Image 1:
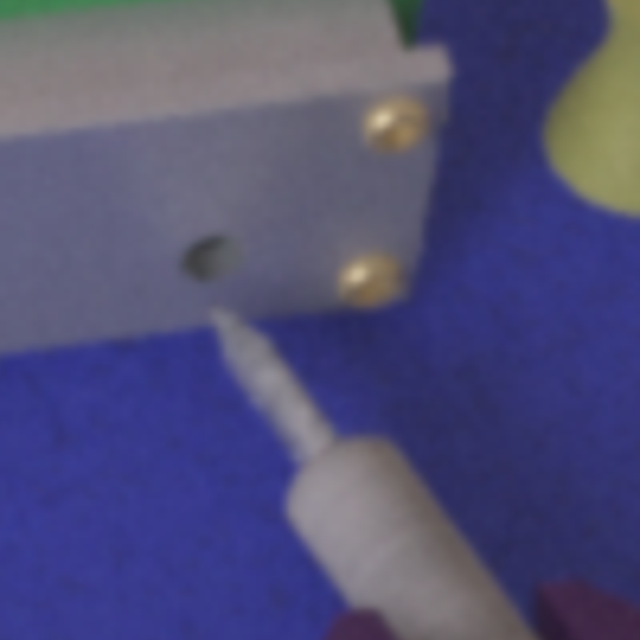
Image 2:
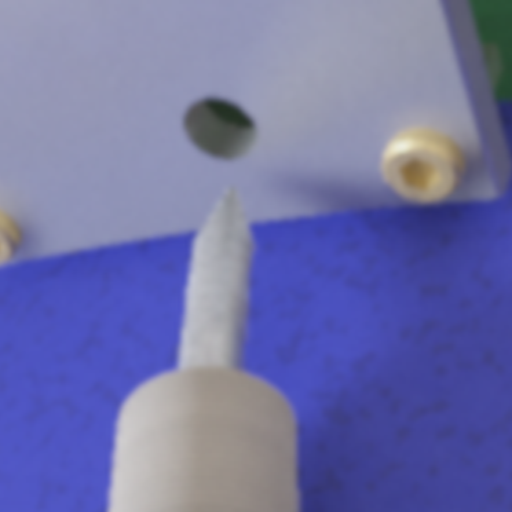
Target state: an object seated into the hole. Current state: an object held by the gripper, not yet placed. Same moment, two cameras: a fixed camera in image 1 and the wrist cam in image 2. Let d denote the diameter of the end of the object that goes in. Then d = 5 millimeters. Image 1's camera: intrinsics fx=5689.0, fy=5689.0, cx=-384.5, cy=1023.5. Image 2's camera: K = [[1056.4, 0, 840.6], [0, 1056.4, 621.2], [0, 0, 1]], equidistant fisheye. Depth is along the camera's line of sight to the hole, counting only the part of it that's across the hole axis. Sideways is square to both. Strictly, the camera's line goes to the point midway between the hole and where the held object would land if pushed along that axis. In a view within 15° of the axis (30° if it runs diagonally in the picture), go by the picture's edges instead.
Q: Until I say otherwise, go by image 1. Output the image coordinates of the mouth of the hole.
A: [213, 258]

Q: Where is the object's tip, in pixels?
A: [213, 305]

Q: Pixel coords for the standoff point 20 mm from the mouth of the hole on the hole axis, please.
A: [255, 403]

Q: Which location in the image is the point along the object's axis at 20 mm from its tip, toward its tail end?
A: [308, 436]

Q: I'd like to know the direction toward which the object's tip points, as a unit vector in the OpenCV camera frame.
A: [-0.45, -0.75, 0.49]

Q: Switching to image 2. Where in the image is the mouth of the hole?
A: [220, 129]

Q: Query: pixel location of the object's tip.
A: [232, 189]

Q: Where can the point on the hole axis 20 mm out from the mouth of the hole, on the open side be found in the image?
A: [128, 308]

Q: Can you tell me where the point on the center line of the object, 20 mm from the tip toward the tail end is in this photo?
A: [212, 357]

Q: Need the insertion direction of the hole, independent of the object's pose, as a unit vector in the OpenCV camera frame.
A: [0.01, -0.91, 0.42]

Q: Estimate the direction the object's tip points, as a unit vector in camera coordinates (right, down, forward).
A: [-0.29, -0.87, 0.40]

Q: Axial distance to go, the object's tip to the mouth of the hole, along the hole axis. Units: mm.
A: 2 mm

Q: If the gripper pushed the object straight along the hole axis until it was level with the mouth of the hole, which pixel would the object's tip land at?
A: [240, 172]

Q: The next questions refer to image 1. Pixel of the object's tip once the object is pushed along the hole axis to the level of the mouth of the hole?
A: [208, 290]

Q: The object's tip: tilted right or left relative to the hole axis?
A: left

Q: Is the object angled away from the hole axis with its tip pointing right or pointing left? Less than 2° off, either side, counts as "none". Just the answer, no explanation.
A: left

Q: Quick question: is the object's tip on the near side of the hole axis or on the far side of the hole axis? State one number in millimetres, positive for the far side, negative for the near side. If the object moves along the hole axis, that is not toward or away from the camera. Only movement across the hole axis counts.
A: 5

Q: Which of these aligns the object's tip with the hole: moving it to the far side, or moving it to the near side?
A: near side
